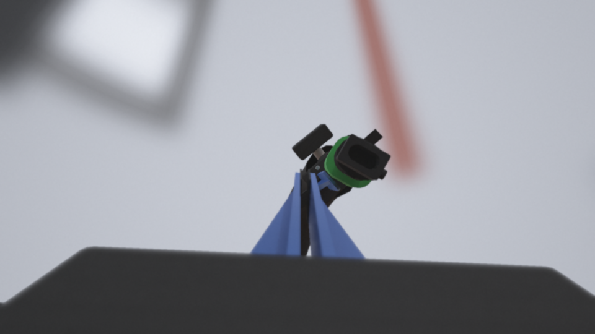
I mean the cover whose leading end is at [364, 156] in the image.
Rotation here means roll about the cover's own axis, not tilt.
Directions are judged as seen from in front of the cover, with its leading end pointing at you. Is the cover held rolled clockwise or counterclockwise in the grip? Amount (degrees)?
18 degrees counterclockwise

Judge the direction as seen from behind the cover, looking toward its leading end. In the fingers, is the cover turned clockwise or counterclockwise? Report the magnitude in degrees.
18 degrees clockwise

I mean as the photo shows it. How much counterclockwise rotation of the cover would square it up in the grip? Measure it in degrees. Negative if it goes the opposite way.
-18

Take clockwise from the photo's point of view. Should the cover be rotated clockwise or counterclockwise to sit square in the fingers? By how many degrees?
18 degrees clockwise
